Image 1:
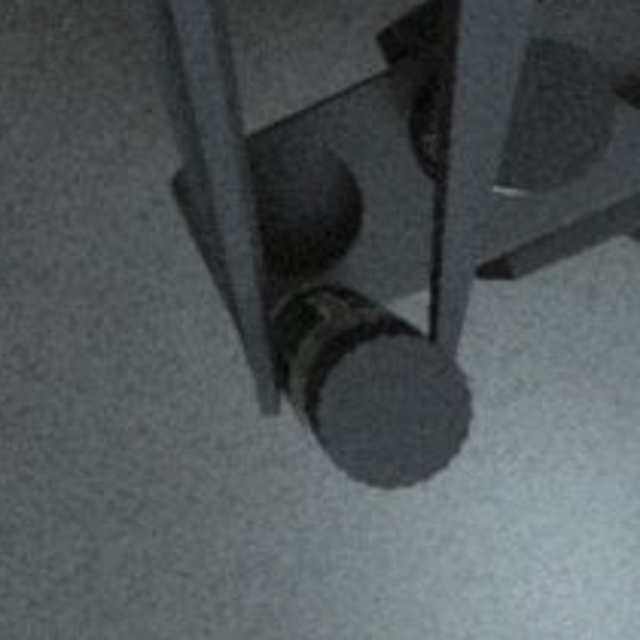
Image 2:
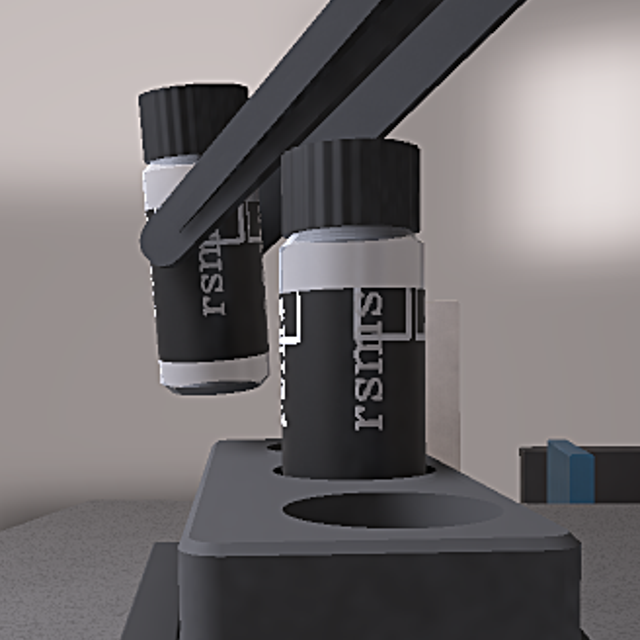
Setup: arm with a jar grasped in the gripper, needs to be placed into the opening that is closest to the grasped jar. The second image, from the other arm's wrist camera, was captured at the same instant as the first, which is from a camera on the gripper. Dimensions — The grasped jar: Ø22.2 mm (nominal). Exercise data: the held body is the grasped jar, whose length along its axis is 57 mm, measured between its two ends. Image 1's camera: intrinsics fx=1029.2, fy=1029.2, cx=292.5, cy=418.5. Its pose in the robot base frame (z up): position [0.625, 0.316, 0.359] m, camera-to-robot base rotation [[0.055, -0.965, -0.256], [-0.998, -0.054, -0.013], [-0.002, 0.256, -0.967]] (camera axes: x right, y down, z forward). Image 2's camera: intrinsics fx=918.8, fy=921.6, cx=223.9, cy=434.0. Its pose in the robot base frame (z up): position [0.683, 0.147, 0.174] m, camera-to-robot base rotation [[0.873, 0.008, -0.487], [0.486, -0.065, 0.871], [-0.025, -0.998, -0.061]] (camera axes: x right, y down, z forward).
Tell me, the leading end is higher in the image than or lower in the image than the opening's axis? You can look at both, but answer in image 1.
lower

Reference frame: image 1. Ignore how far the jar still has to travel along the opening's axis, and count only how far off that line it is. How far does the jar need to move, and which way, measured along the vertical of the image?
22.8 mm toward the top

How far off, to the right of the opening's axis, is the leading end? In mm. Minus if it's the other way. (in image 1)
4.2

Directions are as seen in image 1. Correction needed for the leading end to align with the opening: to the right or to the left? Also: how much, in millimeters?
4.2 mm left

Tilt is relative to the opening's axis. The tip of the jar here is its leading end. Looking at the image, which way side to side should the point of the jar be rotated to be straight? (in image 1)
Right

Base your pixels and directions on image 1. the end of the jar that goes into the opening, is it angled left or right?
left
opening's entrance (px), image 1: (296, 211)
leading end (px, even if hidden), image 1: (321, 341)
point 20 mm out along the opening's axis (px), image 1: (299, 217)
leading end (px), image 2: (216, 387)
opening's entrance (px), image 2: (331, 446)
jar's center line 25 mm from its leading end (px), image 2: (206, 262)
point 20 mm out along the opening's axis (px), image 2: (329, 344)
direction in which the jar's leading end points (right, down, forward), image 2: [0.08, 0.98, 0.20]
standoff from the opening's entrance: 11.8 mm
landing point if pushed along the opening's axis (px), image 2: (217, 445)
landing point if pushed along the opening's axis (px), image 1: (318, 330)
